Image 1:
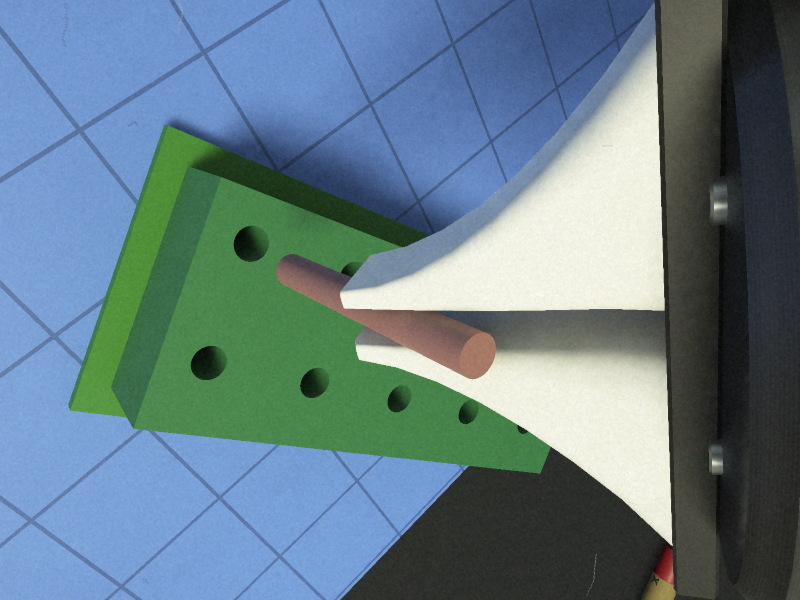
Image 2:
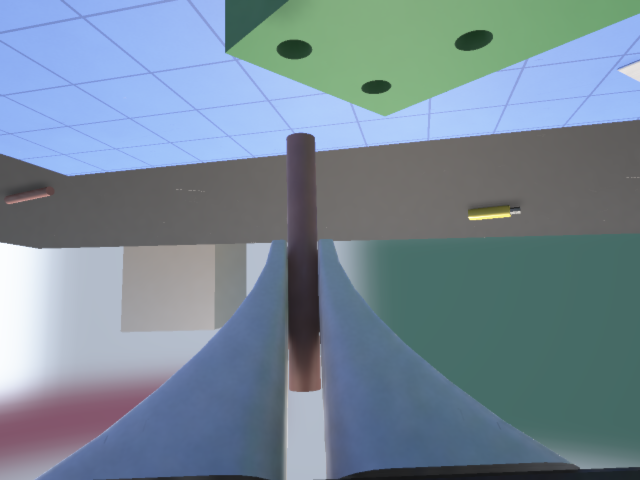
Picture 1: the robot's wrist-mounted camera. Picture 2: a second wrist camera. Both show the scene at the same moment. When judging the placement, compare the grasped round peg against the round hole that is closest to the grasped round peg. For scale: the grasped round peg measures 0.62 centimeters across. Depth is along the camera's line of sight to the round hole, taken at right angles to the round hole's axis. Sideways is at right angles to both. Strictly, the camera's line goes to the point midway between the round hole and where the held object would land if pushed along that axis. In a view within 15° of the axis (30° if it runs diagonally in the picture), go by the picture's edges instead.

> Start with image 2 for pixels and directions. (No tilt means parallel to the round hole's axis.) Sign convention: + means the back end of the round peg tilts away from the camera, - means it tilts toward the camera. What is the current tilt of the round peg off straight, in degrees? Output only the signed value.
-2
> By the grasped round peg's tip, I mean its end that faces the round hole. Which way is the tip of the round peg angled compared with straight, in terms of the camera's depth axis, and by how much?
Away from the camera, 2°
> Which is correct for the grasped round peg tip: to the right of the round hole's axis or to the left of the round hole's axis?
Right
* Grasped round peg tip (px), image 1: (291, 270)
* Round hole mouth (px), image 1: (251, 243)
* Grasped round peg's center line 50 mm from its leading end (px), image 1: (469, 352)
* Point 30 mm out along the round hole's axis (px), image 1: (315, 276)
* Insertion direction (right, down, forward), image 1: [-0.57, -0.26, 0.78]
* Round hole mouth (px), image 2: (294, 49)
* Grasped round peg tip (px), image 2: (300, 138)
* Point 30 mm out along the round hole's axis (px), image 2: (296, 183)
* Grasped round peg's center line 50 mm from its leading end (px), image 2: (304, 380)
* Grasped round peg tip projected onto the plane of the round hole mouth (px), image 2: (299, 50)
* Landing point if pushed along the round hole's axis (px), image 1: (251, 248)
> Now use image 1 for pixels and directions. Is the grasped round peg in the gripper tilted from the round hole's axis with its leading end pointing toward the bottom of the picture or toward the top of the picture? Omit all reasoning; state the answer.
Down
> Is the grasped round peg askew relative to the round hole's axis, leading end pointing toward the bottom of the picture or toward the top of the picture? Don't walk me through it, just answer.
Down
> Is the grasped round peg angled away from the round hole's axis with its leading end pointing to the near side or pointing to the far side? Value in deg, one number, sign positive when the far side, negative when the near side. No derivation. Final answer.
-1
